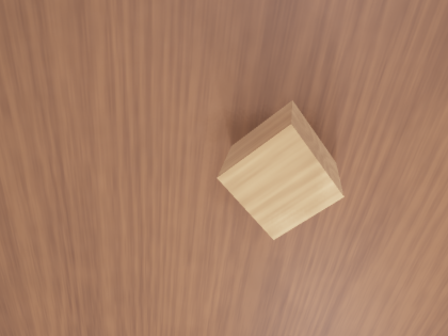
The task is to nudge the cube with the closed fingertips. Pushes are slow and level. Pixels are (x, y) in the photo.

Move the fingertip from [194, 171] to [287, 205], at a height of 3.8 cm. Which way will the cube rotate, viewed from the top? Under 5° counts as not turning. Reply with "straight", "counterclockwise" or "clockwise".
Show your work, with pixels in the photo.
In the photo, it goes mostly right.
The center of mass is at [283, 169]. Projected to the push's height, it's at [282, 174].
The push's line passes below the center of mass.
Pushing right, below the center of mass, turns it counterclockwise.
Answer: counterclockwise
